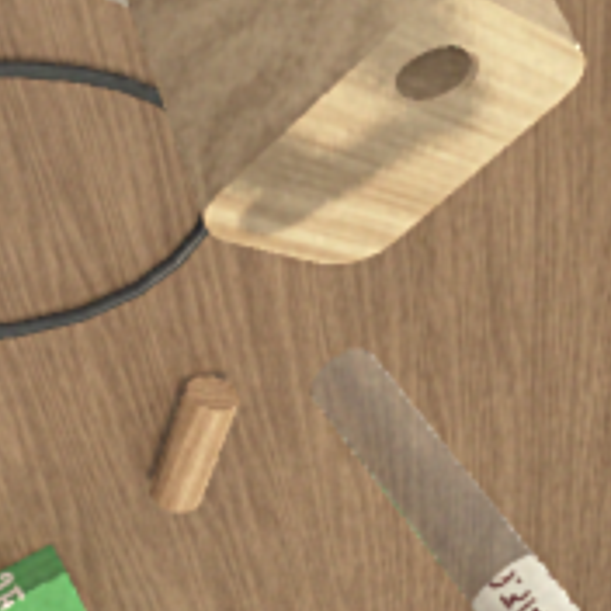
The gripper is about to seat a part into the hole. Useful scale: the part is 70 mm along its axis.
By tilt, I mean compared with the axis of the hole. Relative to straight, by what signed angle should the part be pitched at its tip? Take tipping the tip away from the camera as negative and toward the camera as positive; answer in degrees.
-2°
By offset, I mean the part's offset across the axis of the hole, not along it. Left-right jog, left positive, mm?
-25.7 mm
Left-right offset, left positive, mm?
25.7 mm
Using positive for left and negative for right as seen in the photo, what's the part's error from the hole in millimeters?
+25.7 mm
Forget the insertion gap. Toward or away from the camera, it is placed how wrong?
Too far away from the camera
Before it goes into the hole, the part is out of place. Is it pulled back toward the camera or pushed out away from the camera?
Pushed out
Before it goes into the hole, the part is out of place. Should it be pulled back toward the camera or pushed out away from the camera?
Pulled back
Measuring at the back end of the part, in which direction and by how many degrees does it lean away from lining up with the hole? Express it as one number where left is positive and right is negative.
-15°
